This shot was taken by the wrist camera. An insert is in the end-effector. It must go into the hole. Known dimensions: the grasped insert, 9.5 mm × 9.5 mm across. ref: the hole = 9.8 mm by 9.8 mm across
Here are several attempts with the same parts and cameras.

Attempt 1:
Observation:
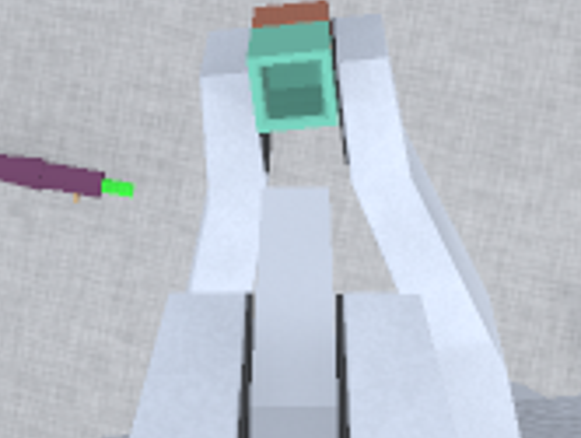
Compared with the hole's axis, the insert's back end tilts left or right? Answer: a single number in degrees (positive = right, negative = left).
1
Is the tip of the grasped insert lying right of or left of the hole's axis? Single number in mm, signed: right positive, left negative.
1.2
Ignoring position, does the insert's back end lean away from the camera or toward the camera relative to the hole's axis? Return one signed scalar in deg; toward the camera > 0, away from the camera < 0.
-7
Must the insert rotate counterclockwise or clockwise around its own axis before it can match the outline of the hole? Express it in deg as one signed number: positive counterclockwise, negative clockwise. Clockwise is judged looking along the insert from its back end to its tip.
7
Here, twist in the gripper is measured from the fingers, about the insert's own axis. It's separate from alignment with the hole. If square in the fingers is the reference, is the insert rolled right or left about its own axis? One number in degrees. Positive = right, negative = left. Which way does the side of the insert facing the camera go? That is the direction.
0

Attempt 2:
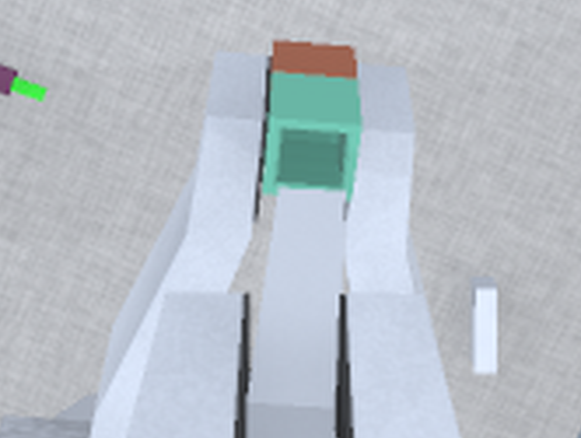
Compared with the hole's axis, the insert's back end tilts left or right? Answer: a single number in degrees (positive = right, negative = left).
-4
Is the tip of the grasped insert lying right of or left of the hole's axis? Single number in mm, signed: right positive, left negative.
-0.1
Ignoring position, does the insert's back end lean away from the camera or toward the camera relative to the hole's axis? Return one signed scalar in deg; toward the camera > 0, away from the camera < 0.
1
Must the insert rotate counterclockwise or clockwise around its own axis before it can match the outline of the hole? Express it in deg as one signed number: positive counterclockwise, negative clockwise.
-5
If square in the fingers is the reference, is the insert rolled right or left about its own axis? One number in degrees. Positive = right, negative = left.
0

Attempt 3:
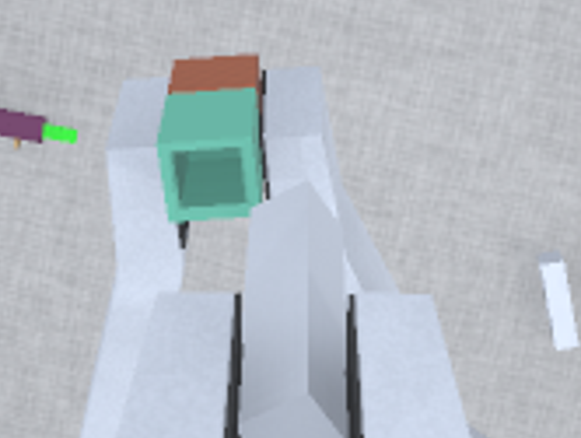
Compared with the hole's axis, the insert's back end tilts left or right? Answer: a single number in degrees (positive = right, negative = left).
0
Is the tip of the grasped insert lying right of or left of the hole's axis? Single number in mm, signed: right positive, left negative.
12.9
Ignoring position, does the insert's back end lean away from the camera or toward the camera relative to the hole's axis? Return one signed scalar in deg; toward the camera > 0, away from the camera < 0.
1
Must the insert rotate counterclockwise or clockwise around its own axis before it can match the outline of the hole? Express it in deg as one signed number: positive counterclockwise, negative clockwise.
-26
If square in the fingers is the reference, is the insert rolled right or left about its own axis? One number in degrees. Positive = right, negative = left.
-31

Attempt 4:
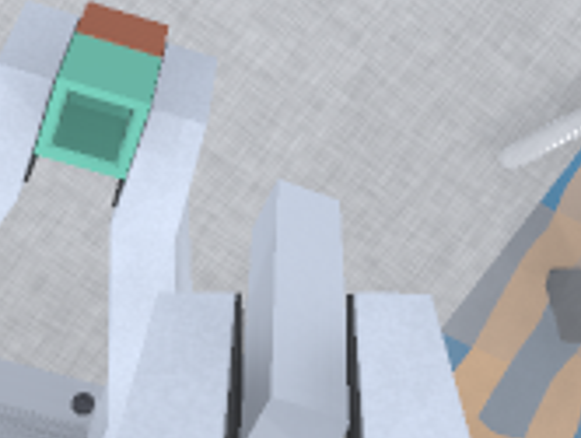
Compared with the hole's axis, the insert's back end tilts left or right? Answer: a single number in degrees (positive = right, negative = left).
0
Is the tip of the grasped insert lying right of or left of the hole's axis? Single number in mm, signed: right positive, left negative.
30.9
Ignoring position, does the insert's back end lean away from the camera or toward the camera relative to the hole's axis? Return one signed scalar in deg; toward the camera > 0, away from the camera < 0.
0
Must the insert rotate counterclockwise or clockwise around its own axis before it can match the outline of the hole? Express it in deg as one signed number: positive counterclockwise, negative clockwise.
4
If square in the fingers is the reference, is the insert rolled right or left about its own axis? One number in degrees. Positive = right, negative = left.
23

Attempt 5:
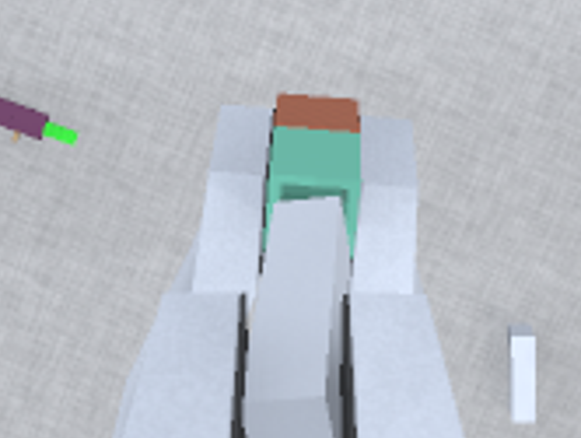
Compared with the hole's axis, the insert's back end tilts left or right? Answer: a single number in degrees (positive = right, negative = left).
-3
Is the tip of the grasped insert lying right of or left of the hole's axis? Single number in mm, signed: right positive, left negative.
0.2
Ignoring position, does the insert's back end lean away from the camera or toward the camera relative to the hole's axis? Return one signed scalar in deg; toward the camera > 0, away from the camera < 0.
2
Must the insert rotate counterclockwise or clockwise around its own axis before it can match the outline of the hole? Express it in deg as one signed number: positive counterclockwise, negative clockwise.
-14
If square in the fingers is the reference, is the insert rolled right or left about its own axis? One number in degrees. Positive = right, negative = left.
-10
